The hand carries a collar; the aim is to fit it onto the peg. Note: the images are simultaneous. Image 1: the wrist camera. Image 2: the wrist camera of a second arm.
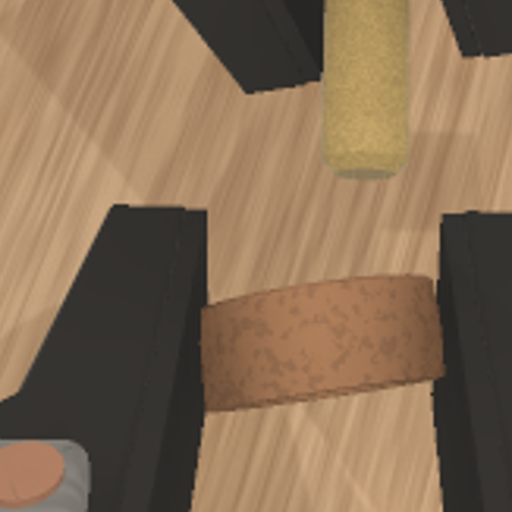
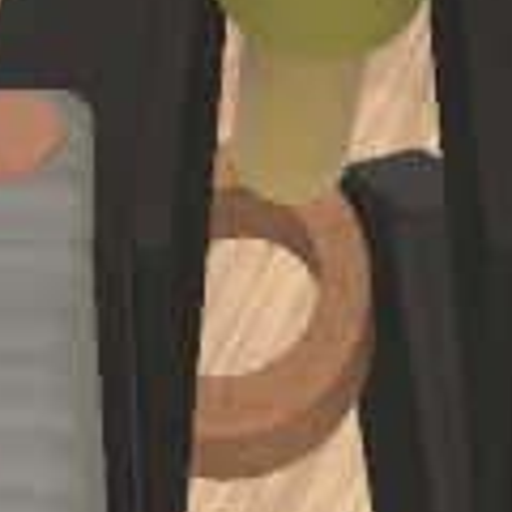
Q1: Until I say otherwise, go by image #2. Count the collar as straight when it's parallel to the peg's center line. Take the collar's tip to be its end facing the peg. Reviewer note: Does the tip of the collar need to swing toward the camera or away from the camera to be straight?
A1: The tip needs to swing 3° away from the camera.

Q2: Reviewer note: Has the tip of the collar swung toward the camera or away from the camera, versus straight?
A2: The tip has swung 3° toward the camera.

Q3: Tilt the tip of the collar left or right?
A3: Right

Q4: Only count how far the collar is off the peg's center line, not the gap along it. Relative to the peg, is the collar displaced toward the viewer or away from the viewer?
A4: Toward the viewer

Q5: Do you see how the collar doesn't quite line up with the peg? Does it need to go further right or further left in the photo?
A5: It needs to go further right.

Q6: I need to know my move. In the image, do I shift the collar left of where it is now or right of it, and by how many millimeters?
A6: Right of it, 2.9 mm
